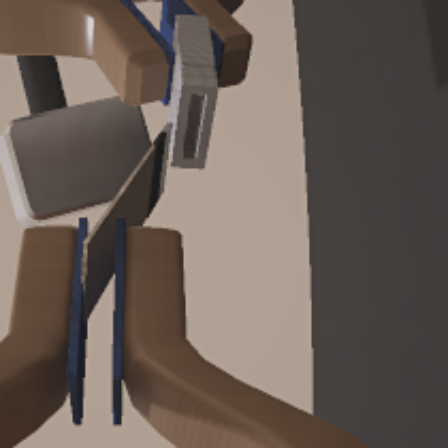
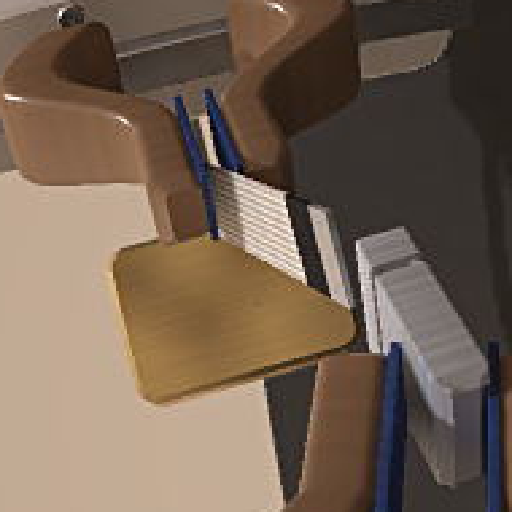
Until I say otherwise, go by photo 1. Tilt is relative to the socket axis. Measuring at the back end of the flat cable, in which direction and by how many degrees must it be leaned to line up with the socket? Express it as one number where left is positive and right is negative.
-14.7°
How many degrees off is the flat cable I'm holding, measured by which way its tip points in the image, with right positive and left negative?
14.7°
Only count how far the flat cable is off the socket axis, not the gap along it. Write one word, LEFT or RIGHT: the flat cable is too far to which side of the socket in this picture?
LEFT
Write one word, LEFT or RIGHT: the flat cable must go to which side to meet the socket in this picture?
RIGHT
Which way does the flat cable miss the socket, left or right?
left
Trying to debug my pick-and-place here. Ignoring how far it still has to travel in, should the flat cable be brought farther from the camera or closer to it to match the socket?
Closer
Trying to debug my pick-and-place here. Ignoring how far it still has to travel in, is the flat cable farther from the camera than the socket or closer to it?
Farther
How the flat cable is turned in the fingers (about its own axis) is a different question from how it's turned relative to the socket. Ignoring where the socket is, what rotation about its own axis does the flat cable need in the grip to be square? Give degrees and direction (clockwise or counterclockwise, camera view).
4.4° counterclockwise
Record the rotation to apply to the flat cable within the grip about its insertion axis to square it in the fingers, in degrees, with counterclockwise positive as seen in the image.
+4.4°
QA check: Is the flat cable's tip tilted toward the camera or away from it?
The tip is tilted 18.8° away from the camera.
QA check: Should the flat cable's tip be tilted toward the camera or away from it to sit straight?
The tip should be tilted 18.8° toward the camera.
